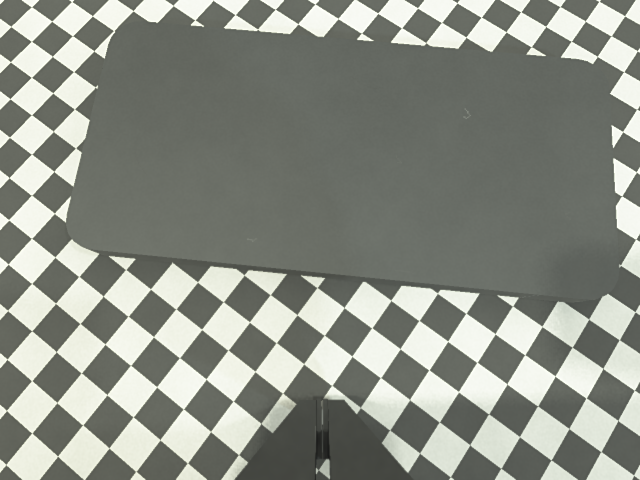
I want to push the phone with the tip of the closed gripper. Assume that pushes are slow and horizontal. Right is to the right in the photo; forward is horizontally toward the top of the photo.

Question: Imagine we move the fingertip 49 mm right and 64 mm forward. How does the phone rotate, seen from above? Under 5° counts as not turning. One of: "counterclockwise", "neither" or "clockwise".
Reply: counterclockwise
